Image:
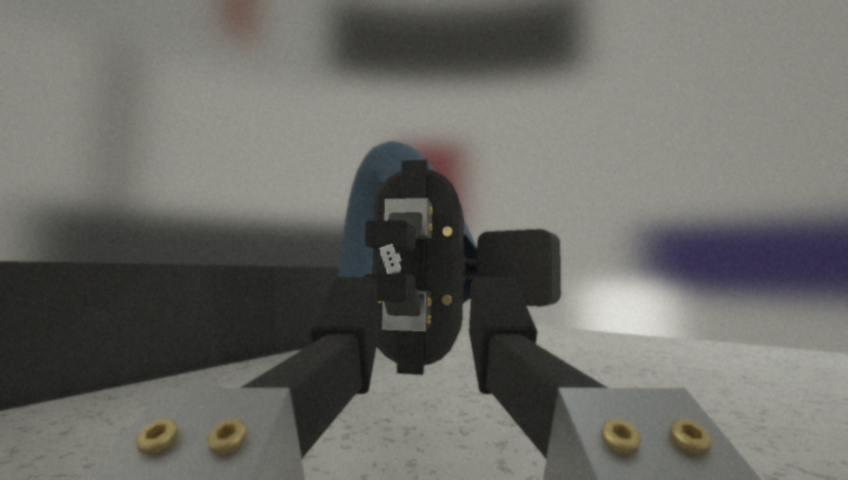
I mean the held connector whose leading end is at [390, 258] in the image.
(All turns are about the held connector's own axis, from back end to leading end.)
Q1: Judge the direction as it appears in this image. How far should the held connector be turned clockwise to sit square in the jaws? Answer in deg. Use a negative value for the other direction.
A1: 21

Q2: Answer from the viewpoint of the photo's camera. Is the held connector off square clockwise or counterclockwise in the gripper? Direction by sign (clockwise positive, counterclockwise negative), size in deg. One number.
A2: -21

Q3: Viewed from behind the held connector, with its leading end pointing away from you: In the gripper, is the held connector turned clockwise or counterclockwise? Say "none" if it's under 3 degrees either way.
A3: Clockwise
